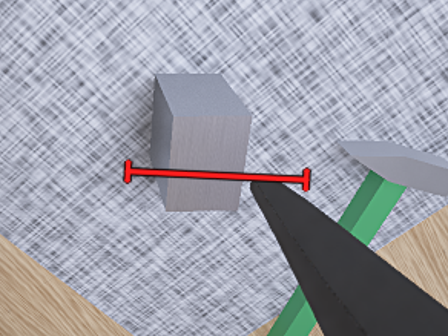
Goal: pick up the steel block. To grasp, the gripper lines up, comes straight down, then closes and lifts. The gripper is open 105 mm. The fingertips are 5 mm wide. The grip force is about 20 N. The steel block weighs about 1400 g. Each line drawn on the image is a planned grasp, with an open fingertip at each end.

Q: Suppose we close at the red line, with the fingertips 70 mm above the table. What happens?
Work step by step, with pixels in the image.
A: Open fingertips: (127, 171) and (306, 179)
Way in: clear.
Between the pads: nothing. They close 6 mm short of it.
Answer: The fingers miss it, and close on air.
